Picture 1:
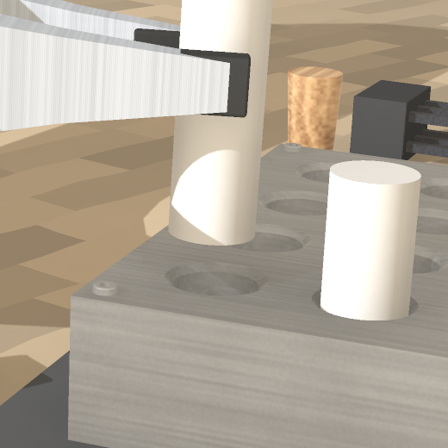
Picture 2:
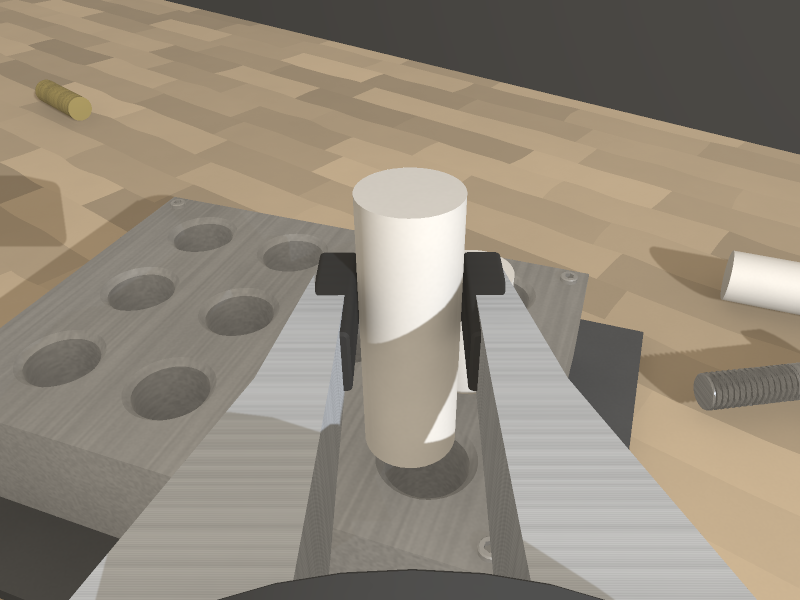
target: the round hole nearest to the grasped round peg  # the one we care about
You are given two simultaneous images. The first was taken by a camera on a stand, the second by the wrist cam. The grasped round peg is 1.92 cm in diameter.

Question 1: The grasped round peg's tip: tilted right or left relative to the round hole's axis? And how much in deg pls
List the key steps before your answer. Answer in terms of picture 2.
Tip at (410, 433)
50 mm back along its center line: (409, 229)
If it were straight, that would be at (412, 232)
The difference has a component of 2.9 px left
At about 5.78 px/mm, that's 2.9 / 5.78 = 0.5 mm
Its upper end leans asin(0.5 / 50) = 1° that way, so its tip points right
So: Right, 1°
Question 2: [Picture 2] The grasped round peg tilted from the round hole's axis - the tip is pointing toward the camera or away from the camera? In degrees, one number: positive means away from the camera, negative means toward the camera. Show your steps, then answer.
Tip at (410, 433)
50 mm back along its center line: (409, 229)
If it were straight, that would be at (412, 232)
The difference has a component of 2.7 px away from the camera
At about 2.93 px/mm, that's 2.7 / 2.93 = 0.9 mm
Its upper end leans asin(0.9 / 50) = 1° that way, so its tip points toward the camera
So: -1
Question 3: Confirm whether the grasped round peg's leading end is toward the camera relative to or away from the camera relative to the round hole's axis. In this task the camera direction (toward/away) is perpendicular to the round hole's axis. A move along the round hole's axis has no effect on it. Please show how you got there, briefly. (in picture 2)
Picture 2: tip at (410, 433), round hole at (426, 457)
Picture 1: tip at (211, 232), round hole at (216, 278)
Let g be the gap along the axis, d the offset away from picture 2's camera, and s the offset to the right in picture 2
s ≈ -3.8 mm
In picture 2 it looks 4.9 mm out along the axis: 0.66 g + 0.75 d + 0.01 s = 4.9
In picture 1 it looks 10.2 mm out along the axis: 0.95 g - 0.32 s = 10.2
Solving: g = 9.5 mm, d = -1.7 mm
So: Toward
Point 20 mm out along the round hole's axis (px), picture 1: (221, 191)
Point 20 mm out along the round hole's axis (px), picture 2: (428, 392)
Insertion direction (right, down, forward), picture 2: [0.00, 0.81, 0.59]
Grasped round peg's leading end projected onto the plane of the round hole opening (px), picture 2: (409, 463)
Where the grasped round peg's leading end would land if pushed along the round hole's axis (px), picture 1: (209, 272)
